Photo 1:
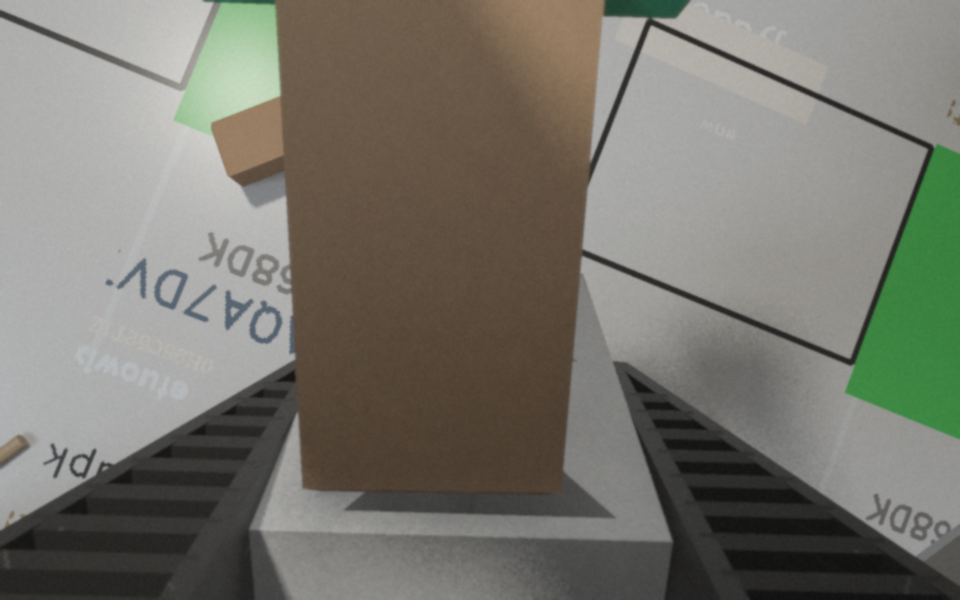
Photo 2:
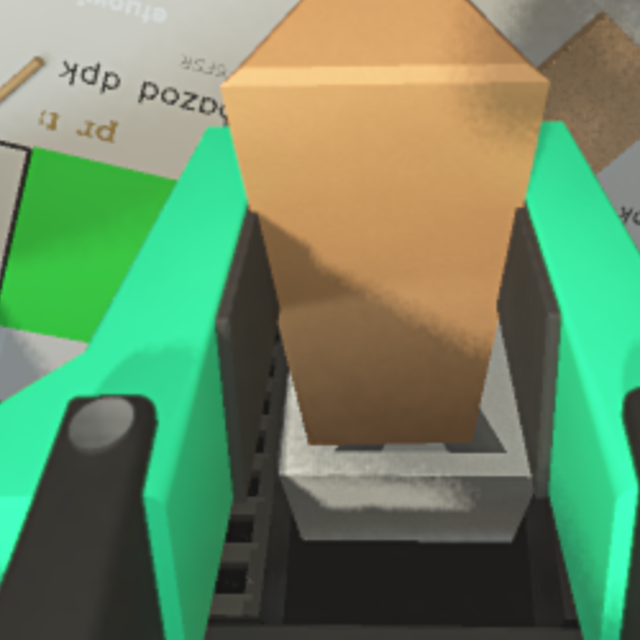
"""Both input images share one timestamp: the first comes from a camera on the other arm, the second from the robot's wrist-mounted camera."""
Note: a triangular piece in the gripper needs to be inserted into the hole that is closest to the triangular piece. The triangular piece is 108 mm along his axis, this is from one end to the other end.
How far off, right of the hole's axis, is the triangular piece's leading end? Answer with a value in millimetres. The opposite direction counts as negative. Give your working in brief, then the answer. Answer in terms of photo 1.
Tip at [434, 457], hole at [480, 469]
Gap along the axis ≈ 1.7 mm
Pushed straight in, it lands at [434, 468]
Its miss has a component of 45.8 px left
Scale that way ≈ 7.58 px/mm
Offset = 45.8 / 7.58 = 6.0 mm
Answer: -6.0
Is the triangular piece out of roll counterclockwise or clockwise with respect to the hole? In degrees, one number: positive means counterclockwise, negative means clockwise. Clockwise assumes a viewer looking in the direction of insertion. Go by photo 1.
1
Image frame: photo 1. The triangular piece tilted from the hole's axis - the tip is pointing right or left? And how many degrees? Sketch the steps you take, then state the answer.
Tip at [434, 457]
50 mm back along its center line: [441, 63]
If it were straight, that would be at [441, 63]
The difference has a component of 0.0 px right
At about 9.27 px/mm, that's 0.0 / 9.27 = 0.0 mm
Its tail end leans asin(0.0 / 50) = 0° that way
Answer: 0°
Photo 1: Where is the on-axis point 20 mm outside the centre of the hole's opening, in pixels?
[485, 331]
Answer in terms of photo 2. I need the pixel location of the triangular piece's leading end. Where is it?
[389, 396]
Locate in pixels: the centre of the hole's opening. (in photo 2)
[419, 398]
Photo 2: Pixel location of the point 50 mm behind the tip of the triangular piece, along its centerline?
[387, 278]
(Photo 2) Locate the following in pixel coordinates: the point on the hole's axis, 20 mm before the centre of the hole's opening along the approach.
[421, 359]
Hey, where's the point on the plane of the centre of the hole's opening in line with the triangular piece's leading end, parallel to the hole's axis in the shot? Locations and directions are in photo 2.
[389, 399]
